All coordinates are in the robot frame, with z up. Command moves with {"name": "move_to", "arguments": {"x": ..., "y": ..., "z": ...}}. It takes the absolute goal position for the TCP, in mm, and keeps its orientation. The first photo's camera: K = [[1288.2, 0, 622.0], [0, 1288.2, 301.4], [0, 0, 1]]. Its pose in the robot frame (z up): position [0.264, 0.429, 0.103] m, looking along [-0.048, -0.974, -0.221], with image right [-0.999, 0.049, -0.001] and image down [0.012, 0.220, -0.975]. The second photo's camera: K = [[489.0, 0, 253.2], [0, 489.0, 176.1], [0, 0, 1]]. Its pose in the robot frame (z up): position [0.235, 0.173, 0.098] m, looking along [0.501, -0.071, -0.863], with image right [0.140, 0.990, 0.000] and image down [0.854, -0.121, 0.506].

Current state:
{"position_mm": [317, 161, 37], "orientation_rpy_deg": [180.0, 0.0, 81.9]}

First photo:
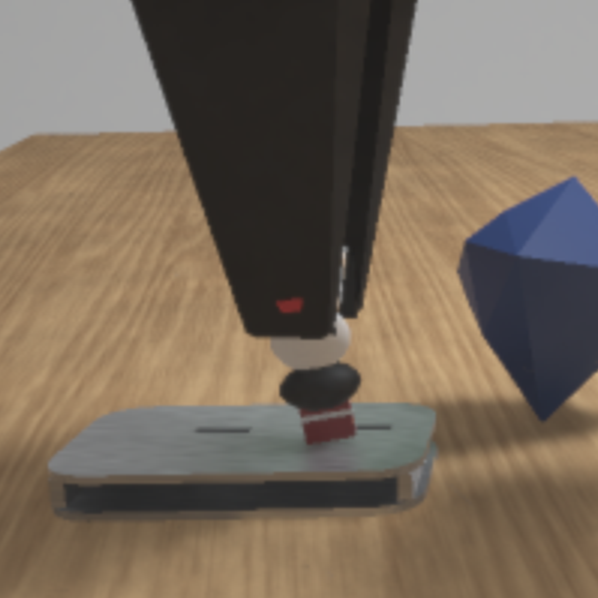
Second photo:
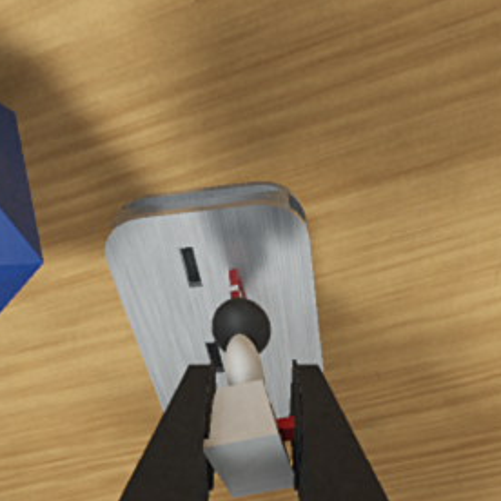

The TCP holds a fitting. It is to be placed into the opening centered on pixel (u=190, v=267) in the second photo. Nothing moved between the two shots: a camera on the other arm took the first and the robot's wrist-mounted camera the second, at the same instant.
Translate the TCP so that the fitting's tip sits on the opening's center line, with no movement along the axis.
{"name": "move_to", "arguments": {"x": 312, "y": 151, "z": 37}}
